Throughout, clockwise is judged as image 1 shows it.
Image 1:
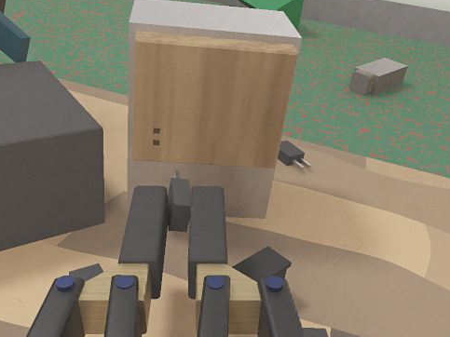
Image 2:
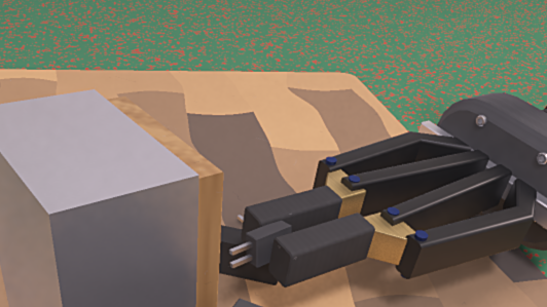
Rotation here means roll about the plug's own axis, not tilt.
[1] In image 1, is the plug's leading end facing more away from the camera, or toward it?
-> Away
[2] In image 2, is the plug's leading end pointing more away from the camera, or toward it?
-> Toward
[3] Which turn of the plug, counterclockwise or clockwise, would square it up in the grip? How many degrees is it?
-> Counterclockwise, 12°
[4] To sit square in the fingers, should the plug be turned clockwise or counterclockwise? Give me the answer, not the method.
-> Counterclockwise
